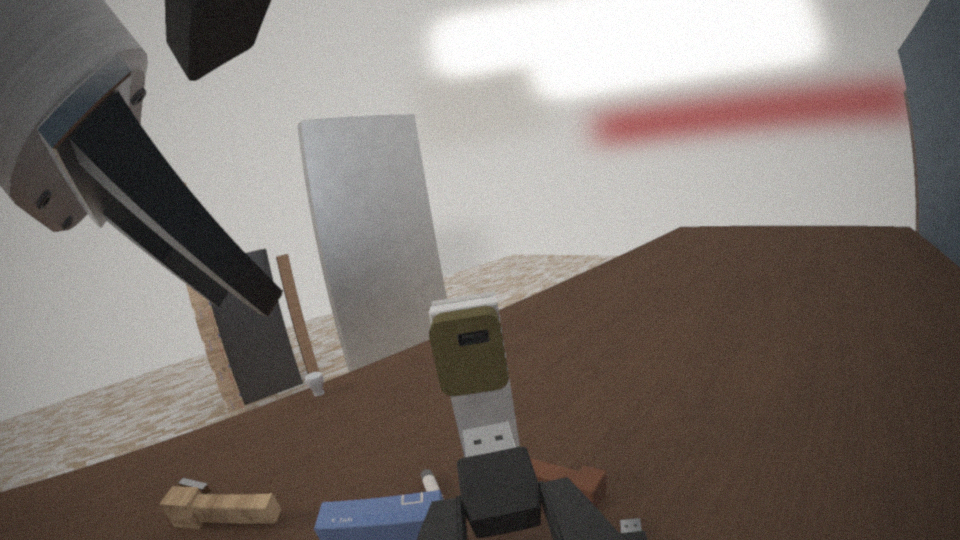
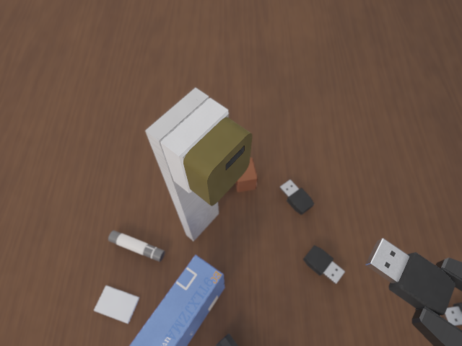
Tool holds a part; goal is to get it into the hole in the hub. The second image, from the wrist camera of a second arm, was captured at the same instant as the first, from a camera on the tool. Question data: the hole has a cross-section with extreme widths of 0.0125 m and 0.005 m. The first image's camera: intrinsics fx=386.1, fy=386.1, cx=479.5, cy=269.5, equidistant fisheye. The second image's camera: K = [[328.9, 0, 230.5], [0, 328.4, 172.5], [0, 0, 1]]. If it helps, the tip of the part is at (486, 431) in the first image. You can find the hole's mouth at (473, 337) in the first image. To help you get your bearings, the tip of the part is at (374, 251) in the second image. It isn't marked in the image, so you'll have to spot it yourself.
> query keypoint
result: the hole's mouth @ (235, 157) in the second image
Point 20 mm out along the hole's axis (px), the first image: (473, 356)
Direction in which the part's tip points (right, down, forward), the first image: [-0.13, -0.29, 0.95]
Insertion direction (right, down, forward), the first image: [-0.02, -0.18, 0.98]
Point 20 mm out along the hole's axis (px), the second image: (271, 183)
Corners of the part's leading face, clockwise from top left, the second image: (377, 240), (383, 237), (370, 263), (364, 265)
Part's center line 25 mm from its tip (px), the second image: (431, 291)
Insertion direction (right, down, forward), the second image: [-0.77, -0.57, 0.30]
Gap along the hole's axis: 68.1 mm
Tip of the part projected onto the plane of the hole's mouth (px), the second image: (239, 155)
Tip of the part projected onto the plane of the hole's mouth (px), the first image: (480, 339)
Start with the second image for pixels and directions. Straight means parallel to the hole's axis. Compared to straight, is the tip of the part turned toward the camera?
Yes
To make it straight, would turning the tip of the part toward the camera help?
No
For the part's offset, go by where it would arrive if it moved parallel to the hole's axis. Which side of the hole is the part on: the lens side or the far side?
the far side
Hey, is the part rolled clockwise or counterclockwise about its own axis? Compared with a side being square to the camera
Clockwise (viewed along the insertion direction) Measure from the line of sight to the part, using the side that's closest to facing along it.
Clockwise
